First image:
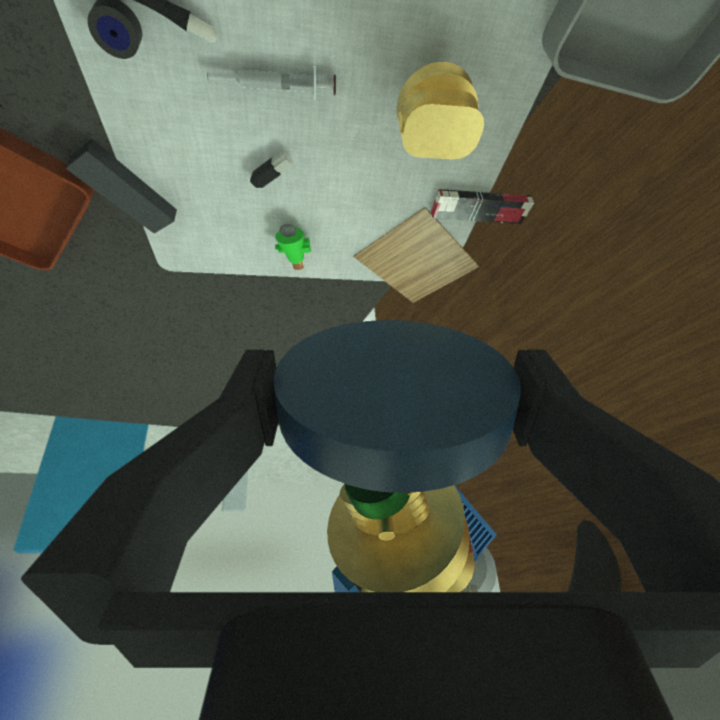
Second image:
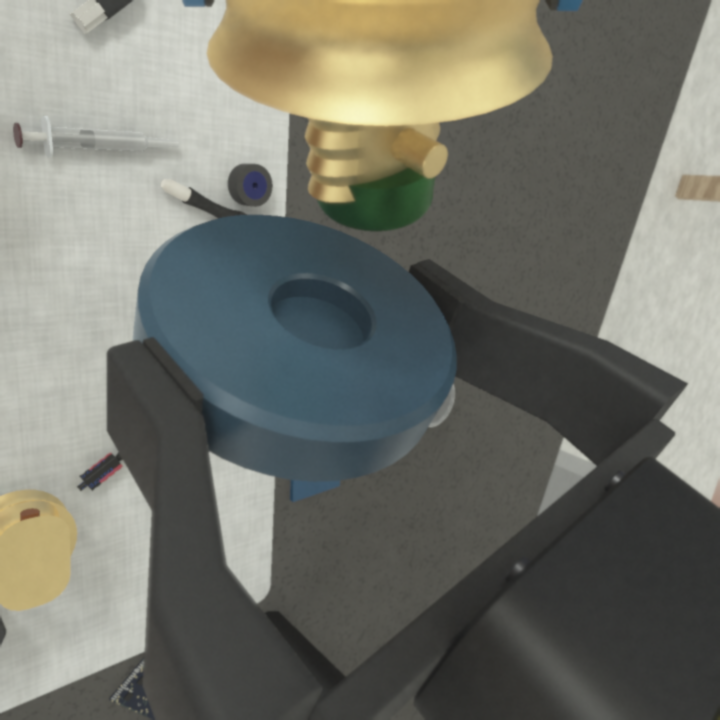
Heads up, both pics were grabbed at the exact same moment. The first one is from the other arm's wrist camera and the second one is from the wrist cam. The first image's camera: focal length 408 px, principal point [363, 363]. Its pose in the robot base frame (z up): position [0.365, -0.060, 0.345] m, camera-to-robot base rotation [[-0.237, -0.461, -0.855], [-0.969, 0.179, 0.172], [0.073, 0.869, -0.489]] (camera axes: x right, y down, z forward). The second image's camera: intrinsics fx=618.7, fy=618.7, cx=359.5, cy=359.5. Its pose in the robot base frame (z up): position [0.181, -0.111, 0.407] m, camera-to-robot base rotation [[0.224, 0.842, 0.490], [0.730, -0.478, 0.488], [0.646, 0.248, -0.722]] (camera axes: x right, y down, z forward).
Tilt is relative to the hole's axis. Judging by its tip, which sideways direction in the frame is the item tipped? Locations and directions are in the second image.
Right
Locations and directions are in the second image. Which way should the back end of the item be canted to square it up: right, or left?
It should be canted right.
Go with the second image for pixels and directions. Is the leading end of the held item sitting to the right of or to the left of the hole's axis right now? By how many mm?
right, 1.8 mm
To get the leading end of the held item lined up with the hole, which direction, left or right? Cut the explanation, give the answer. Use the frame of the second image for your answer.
left
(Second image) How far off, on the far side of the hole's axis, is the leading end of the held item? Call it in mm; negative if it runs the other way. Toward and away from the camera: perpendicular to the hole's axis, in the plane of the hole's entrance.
3.9
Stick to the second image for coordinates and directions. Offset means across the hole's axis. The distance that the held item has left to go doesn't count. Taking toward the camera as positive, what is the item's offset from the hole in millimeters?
-3.9 mm
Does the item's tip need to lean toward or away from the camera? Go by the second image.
It needs to lean toward the camera.
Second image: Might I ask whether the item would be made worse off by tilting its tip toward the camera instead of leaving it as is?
No
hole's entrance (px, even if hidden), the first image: [387, 414]
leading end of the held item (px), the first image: [374, 475]
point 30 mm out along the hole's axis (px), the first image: [385, 479]
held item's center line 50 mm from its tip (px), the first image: [403, 540]
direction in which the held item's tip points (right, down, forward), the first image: [-0.28, -0.75, -0.60]
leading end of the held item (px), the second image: [374, 198]
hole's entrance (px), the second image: [323, 309]
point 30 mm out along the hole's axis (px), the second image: [364, 198]
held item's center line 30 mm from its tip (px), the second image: [379, 46]
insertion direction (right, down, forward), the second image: [-0.32, 0.69, 0.65]
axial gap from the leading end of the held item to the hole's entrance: 28.8 mm
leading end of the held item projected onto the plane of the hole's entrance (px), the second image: [334, 302]
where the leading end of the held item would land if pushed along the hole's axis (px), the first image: [375, 412]
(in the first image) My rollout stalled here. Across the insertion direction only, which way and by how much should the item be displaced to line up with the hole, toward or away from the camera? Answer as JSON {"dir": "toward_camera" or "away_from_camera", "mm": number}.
{"dir": "toward_camera", "mm": 0.8}
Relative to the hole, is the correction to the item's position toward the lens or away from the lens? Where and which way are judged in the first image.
Toward the lens
